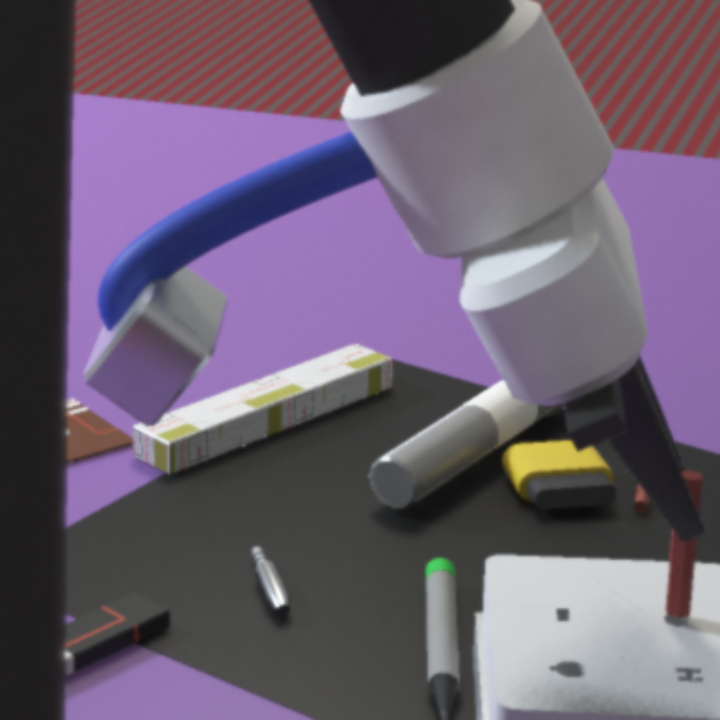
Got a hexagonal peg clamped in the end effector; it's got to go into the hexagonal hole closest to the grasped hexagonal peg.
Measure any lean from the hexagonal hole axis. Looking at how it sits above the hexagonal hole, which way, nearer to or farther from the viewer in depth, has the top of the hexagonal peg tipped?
Away from the viewer
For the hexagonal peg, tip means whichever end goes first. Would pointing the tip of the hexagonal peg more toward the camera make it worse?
Yes
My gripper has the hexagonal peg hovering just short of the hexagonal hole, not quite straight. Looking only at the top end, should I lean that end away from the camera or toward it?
Toward the camera.
